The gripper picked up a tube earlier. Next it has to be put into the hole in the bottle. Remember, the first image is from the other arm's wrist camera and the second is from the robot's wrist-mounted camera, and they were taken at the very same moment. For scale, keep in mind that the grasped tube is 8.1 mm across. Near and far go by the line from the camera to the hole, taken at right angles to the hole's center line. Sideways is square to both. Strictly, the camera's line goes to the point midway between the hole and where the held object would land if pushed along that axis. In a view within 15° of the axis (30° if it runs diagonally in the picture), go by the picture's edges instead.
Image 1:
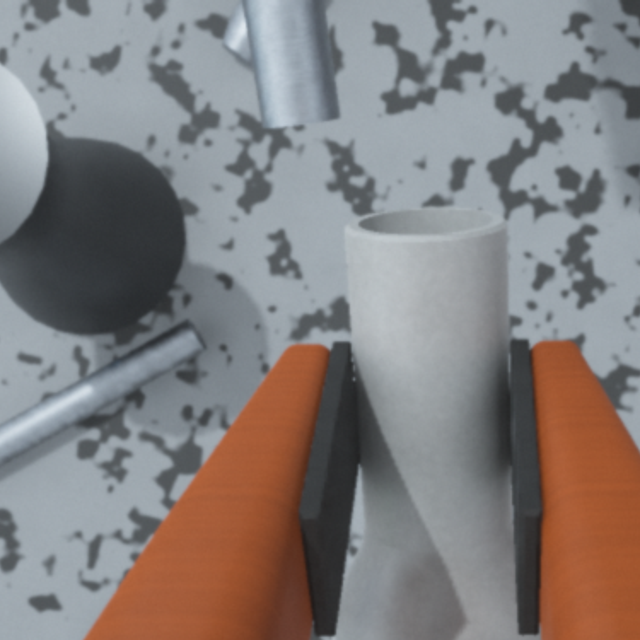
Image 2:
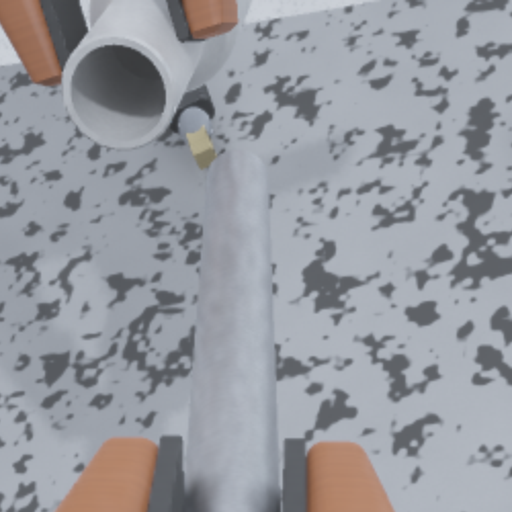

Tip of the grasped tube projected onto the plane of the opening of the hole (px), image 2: [243, 160]
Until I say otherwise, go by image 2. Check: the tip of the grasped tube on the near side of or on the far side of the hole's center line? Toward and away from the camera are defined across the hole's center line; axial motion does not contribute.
Far side
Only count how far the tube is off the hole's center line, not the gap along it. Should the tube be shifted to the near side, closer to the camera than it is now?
Yes
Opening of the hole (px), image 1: [425, 221]
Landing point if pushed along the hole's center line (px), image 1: [307, 201]
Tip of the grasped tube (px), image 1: [301, 122]
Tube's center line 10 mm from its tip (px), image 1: [286, 19]
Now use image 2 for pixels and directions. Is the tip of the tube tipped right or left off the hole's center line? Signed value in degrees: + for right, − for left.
-5
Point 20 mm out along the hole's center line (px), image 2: [89, 141]
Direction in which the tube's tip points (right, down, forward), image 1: [0.11, 0.94, 0.32]
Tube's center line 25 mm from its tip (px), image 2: [236, 256]
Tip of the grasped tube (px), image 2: [237, 180]
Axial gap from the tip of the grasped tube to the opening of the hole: 8.0 mm
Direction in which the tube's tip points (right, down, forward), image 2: [-0.02, -0.56, 0.83]
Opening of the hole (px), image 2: [118, 94]
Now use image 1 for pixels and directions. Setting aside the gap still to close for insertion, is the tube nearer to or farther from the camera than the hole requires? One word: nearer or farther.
farther
